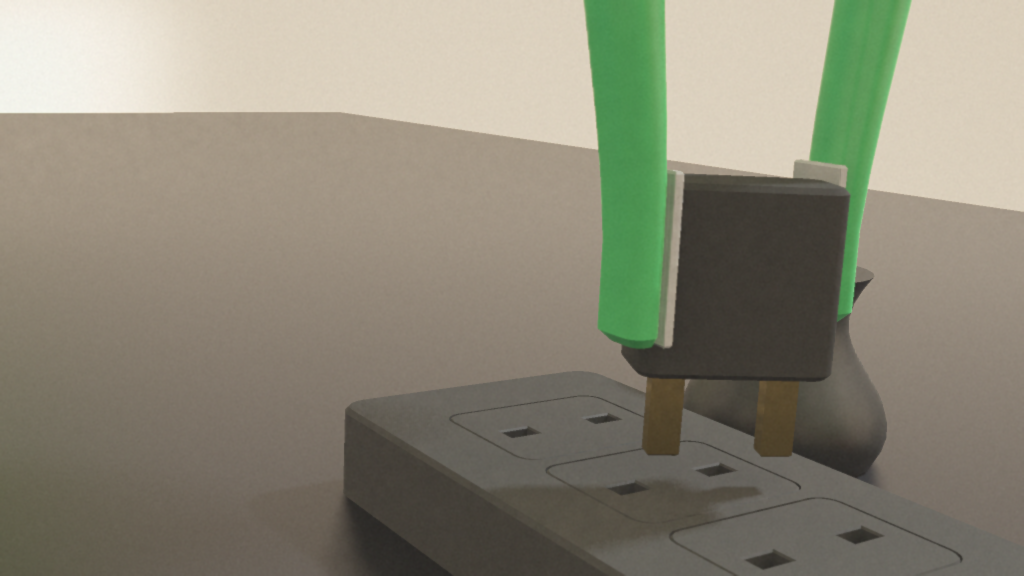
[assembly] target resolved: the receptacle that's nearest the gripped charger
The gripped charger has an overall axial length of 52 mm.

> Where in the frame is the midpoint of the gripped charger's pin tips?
(716, 453)

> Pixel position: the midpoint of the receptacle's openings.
(672, 478)

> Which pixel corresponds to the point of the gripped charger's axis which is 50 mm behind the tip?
(739, 192)

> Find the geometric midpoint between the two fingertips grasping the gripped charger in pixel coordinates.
(729, 329)

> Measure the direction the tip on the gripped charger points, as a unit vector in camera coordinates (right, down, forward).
[-0.05, 0.98, 0.20]

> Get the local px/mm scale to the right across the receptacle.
5.2

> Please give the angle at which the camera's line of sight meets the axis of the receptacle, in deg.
70 deg

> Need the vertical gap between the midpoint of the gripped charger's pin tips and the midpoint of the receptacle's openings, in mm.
6.3 mm

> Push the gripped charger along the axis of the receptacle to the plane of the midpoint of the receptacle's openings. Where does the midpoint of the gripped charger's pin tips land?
(713, 484)

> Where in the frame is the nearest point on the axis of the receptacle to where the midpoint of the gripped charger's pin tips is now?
(674, 447)

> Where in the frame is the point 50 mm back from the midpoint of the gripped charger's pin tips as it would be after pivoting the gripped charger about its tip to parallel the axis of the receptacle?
(738, 192)

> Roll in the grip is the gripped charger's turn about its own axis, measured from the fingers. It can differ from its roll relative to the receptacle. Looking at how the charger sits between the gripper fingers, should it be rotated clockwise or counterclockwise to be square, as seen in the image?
Counterclockwise

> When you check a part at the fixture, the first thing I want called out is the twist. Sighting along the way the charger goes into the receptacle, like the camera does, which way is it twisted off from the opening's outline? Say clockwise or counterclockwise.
clockwise

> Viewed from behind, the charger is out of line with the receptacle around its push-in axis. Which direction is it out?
Clockwise

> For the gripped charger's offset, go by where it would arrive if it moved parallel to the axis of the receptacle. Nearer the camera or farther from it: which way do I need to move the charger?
Farther from it.

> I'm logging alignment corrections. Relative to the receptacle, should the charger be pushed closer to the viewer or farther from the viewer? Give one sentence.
It should be pushed farther from the viewer.

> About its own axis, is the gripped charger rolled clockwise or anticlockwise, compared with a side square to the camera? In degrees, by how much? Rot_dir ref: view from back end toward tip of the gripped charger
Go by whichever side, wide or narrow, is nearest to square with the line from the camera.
Anticlockwise, 17 deg

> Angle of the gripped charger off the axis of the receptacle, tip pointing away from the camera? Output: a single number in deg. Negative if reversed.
0

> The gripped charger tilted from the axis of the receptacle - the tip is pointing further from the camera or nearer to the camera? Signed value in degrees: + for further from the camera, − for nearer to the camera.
0

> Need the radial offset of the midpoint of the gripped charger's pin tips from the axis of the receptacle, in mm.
8.0 mm
